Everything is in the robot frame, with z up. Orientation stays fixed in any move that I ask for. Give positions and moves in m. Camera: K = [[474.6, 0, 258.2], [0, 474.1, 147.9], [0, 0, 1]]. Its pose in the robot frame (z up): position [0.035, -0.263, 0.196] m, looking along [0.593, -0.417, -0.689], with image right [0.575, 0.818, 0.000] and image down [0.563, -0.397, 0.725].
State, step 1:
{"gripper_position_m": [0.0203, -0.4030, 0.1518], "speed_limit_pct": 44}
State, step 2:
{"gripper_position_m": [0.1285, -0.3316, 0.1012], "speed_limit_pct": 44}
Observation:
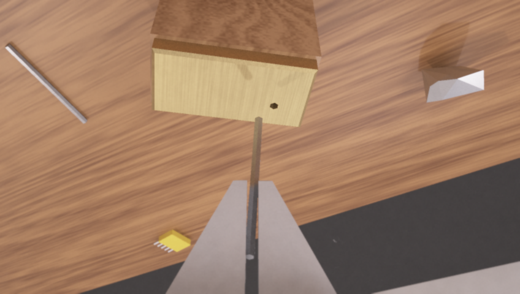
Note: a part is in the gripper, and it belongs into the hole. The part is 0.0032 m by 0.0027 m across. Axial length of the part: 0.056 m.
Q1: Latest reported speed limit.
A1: 44%

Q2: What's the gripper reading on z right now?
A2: 0.1012 m

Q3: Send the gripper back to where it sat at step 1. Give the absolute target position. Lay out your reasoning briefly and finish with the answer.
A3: Now at [0.1285, -0.3316, 0.1012]
Move by [-0.1082, -0.0714, 0.0506]
x: 0.1285 - 0.1082 = 0.0203
y: -0.3316 - 0.0714 = -0.4030
z: 0.1012 + 0.0506 = 0.1518
=> [0.0203, -0.4030, 0.1518]
